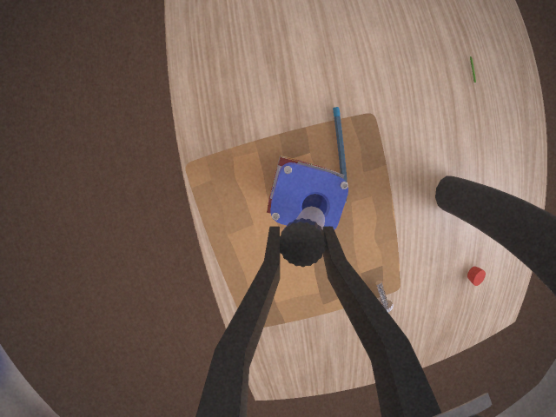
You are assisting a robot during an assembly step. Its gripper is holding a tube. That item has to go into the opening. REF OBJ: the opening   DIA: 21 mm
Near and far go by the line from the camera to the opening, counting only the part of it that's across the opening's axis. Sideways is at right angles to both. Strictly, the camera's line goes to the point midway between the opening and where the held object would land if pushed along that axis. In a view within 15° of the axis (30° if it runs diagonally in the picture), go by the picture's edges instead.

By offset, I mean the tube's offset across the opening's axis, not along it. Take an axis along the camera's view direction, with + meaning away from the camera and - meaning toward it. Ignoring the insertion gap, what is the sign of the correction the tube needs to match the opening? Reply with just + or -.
-
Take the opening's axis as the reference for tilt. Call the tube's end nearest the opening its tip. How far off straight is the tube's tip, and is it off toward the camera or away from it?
9°, away from the camera
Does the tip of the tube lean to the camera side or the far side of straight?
It leans to the far side, by 9°.
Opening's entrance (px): [315, 207]
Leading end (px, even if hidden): [311, 219]
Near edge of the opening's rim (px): [309, 196]
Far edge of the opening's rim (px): [320, 217]
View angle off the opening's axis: 16 degrees
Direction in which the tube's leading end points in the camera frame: [0.22, -0.18, 0.96]
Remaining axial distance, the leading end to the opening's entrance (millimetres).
Unclear at this size: probably 2 to 23 mm. A closer look would settle it.
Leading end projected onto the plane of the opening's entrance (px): [310, 215]
